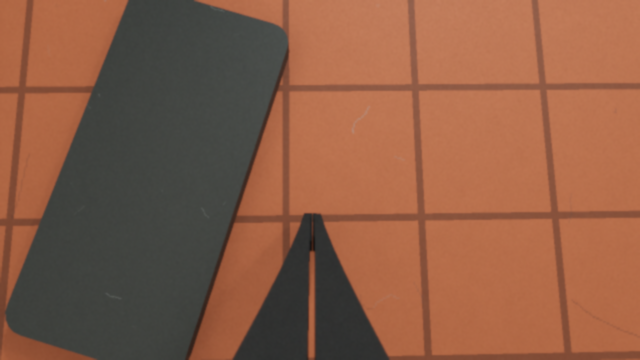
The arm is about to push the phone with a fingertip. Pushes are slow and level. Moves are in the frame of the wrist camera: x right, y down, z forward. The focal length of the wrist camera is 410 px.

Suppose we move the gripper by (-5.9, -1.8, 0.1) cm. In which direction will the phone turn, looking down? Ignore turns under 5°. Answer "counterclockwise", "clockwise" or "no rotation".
no rotation

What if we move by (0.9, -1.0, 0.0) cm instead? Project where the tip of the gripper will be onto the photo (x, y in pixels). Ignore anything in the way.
(336, 192)
